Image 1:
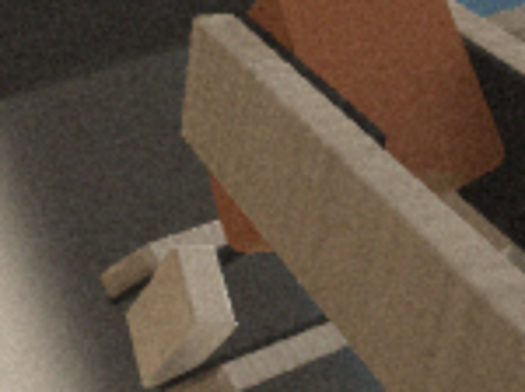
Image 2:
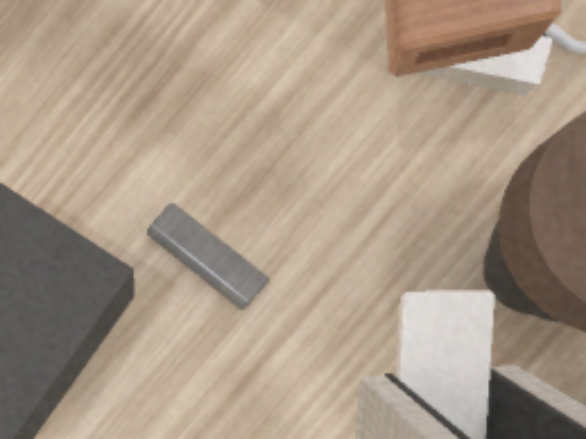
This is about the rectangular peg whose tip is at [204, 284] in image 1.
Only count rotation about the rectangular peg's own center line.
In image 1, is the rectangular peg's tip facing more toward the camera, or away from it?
Toward
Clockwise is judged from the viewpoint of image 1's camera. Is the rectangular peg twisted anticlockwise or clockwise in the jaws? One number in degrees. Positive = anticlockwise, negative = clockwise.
-19
